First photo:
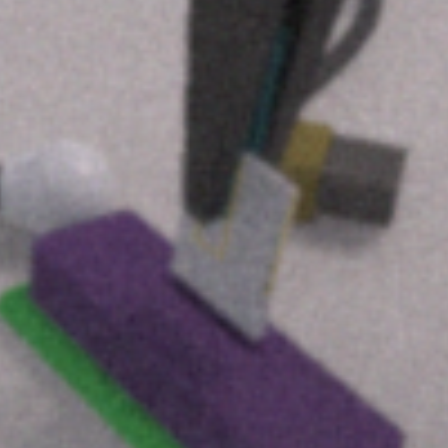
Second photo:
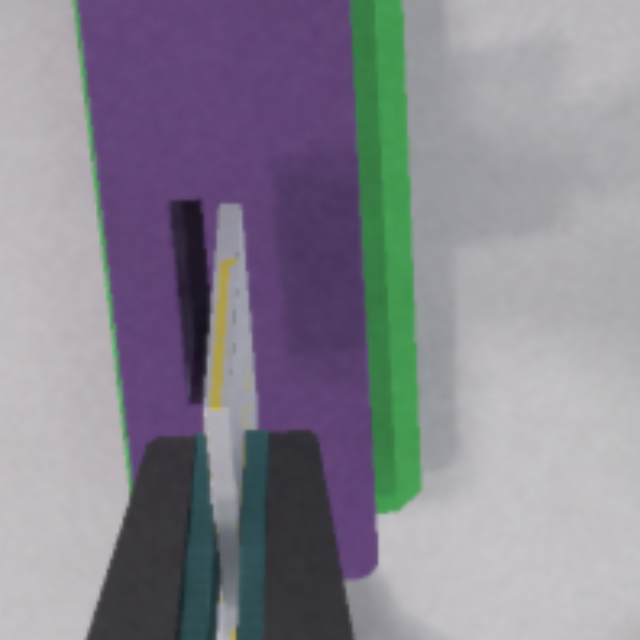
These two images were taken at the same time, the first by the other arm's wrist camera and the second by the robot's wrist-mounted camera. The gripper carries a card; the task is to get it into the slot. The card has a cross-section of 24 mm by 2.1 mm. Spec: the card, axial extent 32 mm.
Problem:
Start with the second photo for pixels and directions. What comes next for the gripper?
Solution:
Move the card 4.5 mm left and 5.6 mm away from the camera. Then push it straight in.

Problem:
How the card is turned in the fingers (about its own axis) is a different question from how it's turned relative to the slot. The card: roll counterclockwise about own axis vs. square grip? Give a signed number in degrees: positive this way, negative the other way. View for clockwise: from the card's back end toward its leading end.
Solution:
0

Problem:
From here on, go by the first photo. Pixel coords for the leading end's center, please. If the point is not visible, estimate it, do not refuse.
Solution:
[215, 301]

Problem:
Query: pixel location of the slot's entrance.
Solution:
[211, 312]

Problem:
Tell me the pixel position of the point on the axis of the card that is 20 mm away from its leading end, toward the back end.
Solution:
[234, 213]

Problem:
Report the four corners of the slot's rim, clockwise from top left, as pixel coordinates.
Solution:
[164, 280], [177, 275], [261, 346], [248, 352]

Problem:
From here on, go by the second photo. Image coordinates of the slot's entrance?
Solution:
[194, 305]

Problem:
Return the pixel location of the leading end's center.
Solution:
[238, 307]

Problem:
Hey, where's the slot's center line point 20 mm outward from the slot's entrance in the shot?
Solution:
[183, 428]

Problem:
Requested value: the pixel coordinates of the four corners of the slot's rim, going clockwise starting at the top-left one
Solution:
[168, 202], [201, 200], [219, 404], [188, 406]

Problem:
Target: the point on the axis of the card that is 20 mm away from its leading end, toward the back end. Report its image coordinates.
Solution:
[232, 436]

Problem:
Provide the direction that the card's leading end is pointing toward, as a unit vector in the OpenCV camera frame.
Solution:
[-0.01, -0.35, 0.94]

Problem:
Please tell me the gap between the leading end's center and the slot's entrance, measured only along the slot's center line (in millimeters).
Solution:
8.1

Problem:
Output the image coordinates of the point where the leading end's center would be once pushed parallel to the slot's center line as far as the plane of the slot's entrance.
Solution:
[241, 262]

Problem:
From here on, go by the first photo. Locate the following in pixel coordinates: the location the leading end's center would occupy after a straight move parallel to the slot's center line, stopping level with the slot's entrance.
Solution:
[208, 335]

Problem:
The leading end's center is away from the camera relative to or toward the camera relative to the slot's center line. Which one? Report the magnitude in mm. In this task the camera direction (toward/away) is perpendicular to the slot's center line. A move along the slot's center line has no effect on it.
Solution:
7.2 mm toward

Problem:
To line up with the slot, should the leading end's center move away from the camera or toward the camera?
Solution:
Away

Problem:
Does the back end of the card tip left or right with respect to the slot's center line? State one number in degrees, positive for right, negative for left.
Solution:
0

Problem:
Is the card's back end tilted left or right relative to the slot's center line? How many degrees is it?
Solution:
0°
